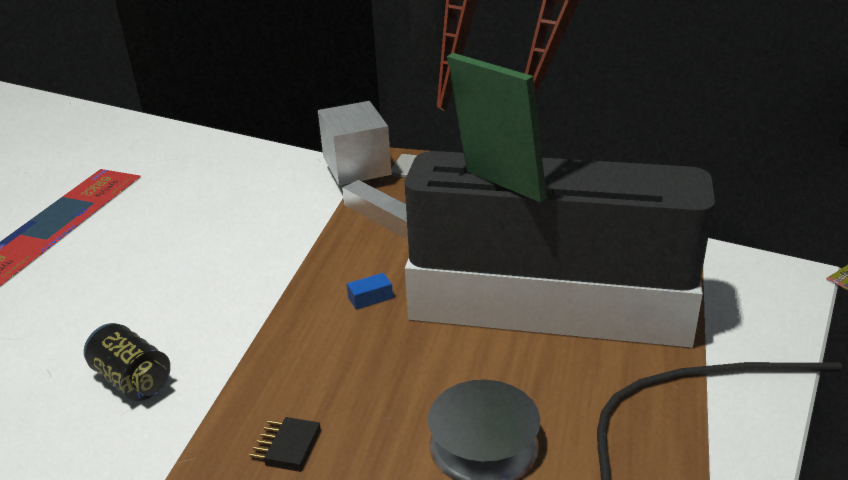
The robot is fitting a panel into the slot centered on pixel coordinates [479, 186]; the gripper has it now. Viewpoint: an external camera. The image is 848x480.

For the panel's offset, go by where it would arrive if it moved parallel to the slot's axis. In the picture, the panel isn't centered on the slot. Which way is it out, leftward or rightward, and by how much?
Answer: Rightward, 15.1 mm
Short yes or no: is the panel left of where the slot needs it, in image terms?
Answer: No
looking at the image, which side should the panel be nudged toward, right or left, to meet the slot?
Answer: left
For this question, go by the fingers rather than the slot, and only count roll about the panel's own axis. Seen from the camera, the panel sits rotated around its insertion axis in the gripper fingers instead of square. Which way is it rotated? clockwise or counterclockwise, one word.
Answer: clockwise
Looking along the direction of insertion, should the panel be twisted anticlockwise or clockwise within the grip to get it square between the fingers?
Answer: anticlockwise
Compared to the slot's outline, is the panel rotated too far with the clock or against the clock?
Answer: with
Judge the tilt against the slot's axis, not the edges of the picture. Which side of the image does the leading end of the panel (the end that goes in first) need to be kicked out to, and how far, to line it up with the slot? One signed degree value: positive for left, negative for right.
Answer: 7.7°
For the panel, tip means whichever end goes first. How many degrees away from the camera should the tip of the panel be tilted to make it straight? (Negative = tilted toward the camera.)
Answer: -2.9°
